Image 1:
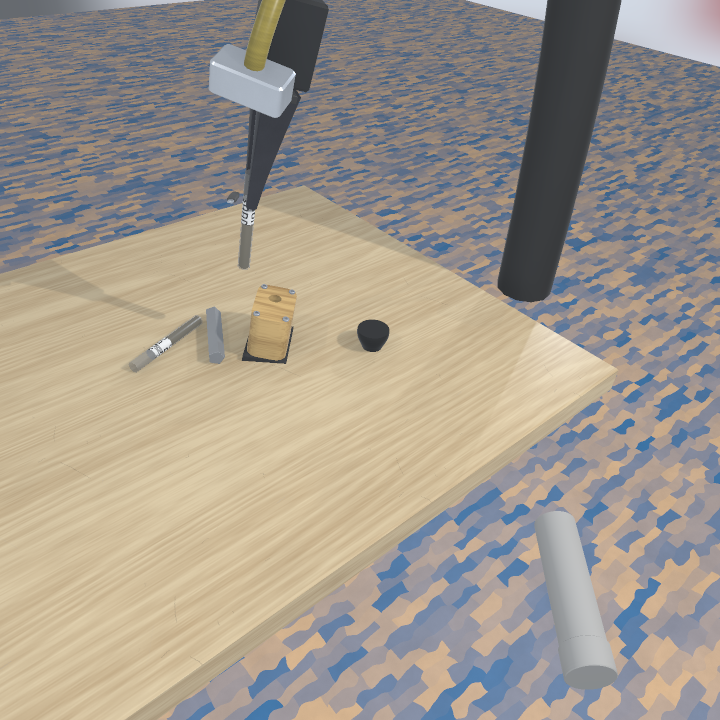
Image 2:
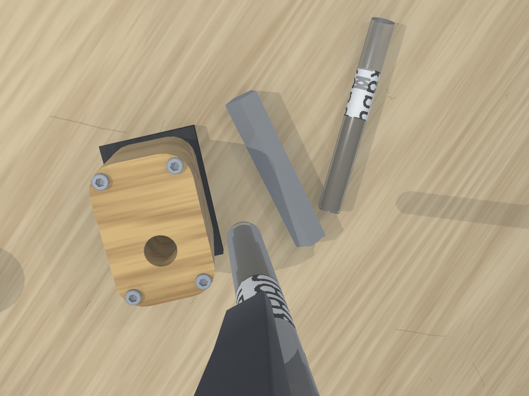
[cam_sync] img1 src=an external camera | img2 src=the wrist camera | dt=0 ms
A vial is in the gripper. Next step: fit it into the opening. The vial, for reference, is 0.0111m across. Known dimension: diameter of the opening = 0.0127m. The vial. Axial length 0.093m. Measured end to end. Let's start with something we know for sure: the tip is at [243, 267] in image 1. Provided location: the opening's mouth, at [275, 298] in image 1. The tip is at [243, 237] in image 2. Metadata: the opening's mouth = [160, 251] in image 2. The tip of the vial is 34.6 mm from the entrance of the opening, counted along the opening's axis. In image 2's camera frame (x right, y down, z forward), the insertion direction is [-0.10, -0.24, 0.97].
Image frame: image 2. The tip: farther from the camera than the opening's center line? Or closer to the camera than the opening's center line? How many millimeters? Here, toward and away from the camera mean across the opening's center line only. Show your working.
Image 2: tip at [243, 237], opening at [160, 251]
Image 1: tip at [243, 267], opening at [275, 298]
Let g be the gap along the axis, d the offset away from image 2's camera, and s the offset to the right in image 2
s ≈ 28.5 mm
In image 2 it looks -10.0 mm out along the axis: 0.34 g + 0.92 d - 0.18 s = -10.0
In image 1 it looks 24.0 mm out along the axis: 0.82 g + 0.54 d + 0.19 s = 24.0
Solving: g = 34.6 mm, d = -18.1 mm
Answer: closer, 18.1 mm

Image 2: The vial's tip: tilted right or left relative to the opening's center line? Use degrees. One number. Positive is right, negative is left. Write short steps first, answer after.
Tip at [243, 237]
30 mm back along its center line: [252, 271]
If it were straight, that would be at [250, 271]
The difference has a component of 2.0 px right
At about 3.69 px/mm, that's 2.0 / 3.69 = 0.5 mm
Its rear end leans asin(0.5 / 30) = 1° that way, so its tip points left
Answer: -1
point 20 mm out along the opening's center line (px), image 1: [277, 281]
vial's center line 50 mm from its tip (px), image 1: [247, 218]
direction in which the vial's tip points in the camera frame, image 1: [-0.18, 0.76, 0.62]
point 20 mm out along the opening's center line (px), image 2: [156, 270]
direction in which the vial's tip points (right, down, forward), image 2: [-0.12, -0.24, 0.96]
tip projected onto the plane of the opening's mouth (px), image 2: [238, 209]
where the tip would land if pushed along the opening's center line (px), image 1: [240, 297]
